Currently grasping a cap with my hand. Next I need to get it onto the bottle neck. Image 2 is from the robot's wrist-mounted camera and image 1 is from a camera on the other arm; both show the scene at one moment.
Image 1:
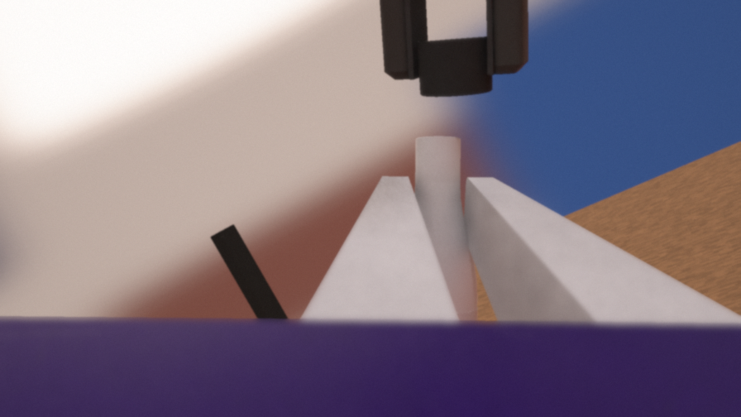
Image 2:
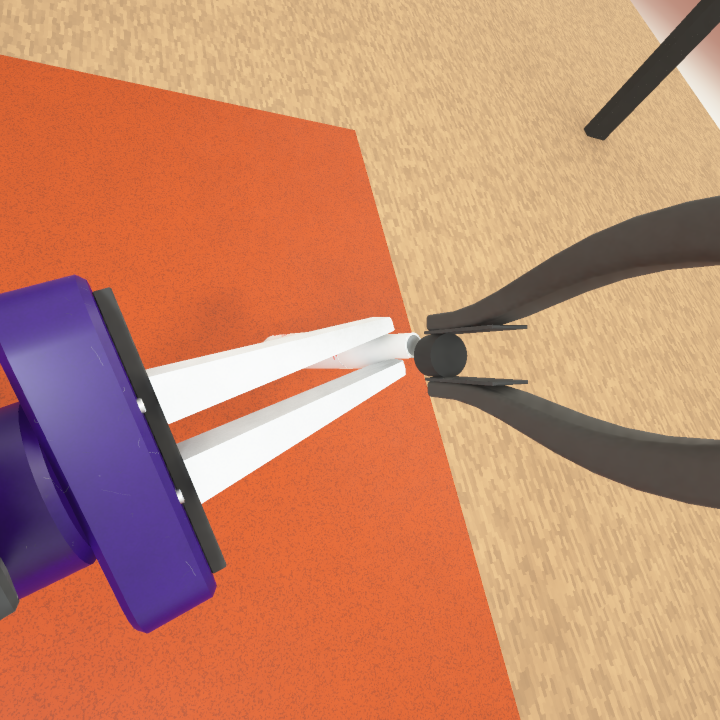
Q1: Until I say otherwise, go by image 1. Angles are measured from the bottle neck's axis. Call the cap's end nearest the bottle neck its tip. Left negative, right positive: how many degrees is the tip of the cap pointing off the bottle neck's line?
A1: 3.0°
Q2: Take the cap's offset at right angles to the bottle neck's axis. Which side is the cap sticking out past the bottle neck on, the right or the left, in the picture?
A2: right
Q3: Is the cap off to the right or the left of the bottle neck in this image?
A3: The right
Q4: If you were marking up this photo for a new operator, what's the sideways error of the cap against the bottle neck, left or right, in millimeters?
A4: Right, 4.1 mm
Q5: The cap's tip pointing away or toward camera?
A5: away
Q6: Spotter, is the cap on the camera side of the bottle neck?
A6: Yes
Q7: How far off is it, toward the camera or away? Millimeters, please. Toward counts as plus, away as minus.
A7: +2.4 mm
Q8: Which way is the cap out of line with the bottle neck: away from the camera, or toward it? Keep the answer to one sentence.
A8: It is out of line toward the camera.
